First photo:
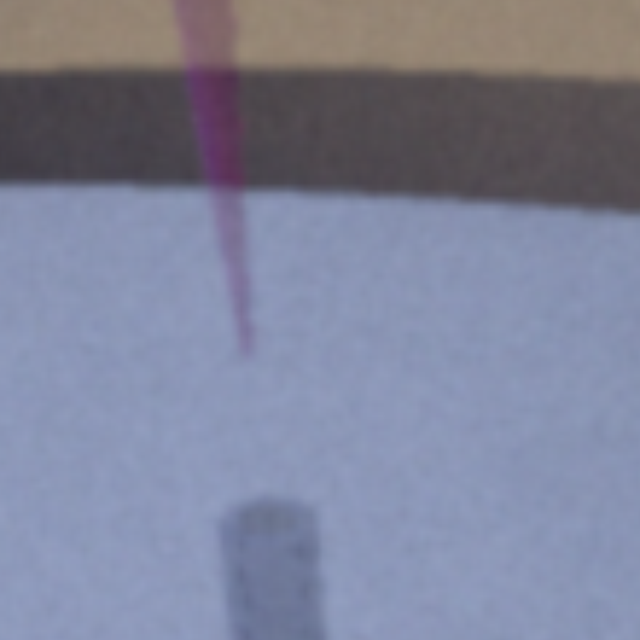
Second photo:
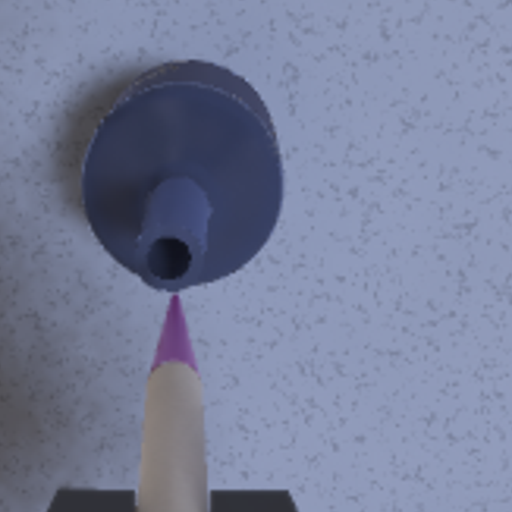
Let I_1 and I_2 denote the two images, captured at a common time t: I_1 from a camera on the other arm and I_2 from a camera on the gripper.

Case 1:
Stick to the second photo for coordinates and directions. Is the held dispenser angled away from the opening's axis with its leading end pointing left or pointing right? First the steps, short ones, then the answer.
Leading end at (175, 297)
50 mm back along its center line: (174, 407)
If it were straight, that would be at (157, 412)
The difference has a component of 16.8 px right
At about 9.14 px/mm, that's 16.8 / 9.14 = 1.8 mm
Its rear end leans asin(1.8 / 50) = 2° that way, so its leading end points left
Answer: left

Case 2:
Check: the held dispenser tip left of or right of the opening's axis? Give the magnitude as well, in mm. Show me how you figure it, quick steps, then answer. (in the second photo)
Leading end at (175, 297), opening at (168, 258)
Gap along the axis ≈ 19.1 mm
Pushed straight in, it lands at (179, 266)
Its miss has a component of 11.0 px right
Scale that way ≈ 6.35 px/mm
Offset = 11.0 / 6.35 = 1.7 mm
Answer: right, 1.7 mm

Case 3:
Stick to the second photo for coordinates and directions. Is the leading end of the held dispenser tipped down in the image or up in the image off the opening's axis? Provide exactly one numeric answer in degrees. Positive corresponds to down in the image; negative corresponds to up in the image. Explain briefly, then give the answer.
Leading end at (175, 297)
50 mm back along its center line: (174, 407)
If it were straight, that would be at (157, 412)
The difference has a component of 4.4 px up in the image
At about 8.63 px/mm, that's 4.4 / 8.63 = 0.5 mm
Its rear end leans asin(0.5 / 50) = 1° that way, so its leading end points down in the image
Answer: 1

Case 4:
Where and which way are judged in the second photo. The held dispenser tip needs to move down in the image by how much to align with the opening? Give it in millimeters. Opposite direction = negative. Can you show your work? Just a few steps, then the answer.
Leading end at (175, 297), opening at (168, 258)
Gap along the axis ≈ 19.1 mm
Pushed straight in, it lands at (179, 266)
Its miss has a component of 8.0 px down in the image
Scale that way ≈ 6.21 px/mm
Offset = 8.0 / 6.21 = 1.3 mm
Answer: -1.3
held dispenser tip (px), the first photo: (247, 356)
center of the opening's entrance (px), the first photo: (268, 520)
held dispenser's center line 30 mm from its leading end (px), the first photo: (213, 82)
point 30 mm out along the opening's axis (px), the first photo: (247, 266)
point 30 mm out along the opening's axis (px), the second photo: (159, 308)
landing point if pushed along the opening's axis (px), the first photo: (260, 512)

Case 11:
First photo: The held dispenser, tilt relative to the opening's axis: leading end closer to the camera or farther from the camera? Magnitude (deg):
closer, 1°
